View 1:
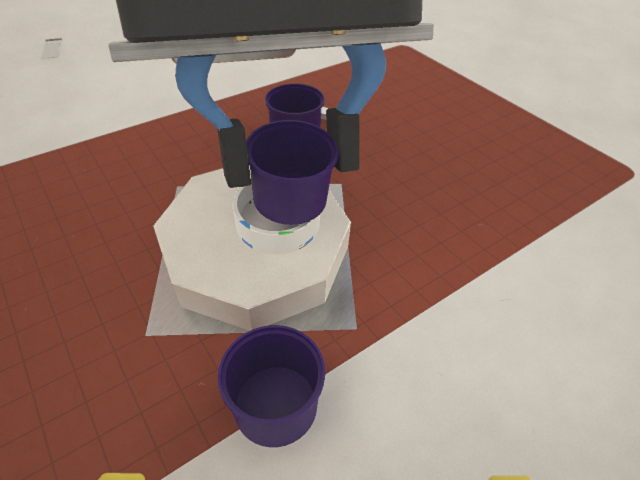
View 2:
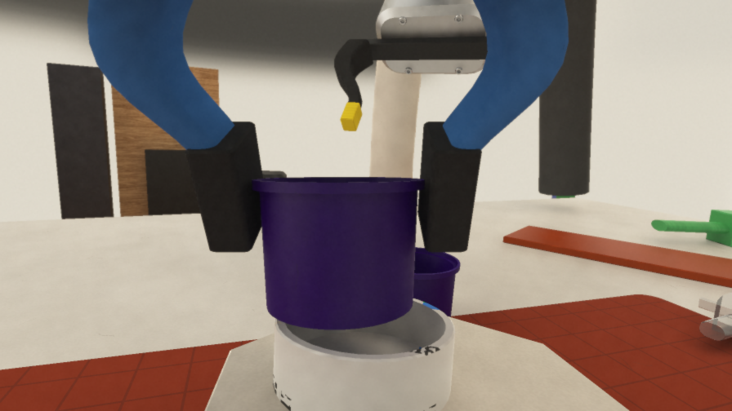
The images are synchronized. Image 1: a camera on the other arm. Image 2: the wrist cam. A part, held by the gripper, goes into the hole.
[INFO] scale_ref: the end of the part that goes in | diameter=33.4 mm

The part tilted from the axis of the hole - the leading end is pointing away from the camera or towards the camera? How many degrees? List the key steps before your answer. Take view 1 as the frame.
If it were straight, the part would be seen about 44° from end-on
It's seen about 45° from end-on
Its tail end leans 45 - 44 = 1° away from the camera, so its leading end points towards the camera
So: Towards, 1°
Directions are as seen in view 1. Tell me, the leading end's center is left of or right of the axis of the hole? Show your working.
Leading end at [290, 197], hole at [276, 201]
Gap along the axis ≈ 2.9 mm
Pushed straight in, it lands at [290, 201]
Its miss has a component of 13.6 px right
Scale that way ≈ 2.18 px/mm
Offset = 13.6 / 2.18 = 6.2 mm
So: Right
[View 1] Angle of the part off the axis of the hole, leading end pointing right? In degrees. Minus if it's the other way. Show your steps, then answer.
Leading end at [290, 197]
20 mm back along its center line: [291, 163]
If it were straight, that would be at [288, 164]
The difference has a component of 2.5 px right
At about 2.38 px/mm, that's 2.5 / 2.38 = 1.1 mm
Its tail end leans asin(1.1 / 20) = 3° that way, so its leading end points left
So: -3
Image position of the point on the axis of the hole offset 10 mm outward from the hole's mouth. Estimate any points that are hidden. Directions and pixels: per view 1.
[275, 185]
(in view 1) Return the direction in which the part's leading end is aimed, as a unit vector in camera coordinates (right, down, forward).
[-0.08, 0.64, 0.76]
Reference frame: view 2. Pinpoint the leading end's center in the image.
[340, 300]
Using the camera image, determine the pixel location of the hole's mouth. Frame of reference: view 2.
[365, 317]
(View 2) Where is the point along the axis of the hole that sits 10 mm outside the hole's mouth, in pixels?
[367, 274]
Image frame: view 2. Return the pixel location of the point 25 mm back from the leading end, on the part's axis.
[340, 193]
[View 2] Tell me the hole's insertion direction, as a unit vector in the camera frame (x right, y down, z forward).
[-0.05, 0.99, 0.10]
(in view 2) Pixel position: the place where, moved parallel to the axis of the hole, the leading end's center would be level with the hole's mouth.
[340, 312]
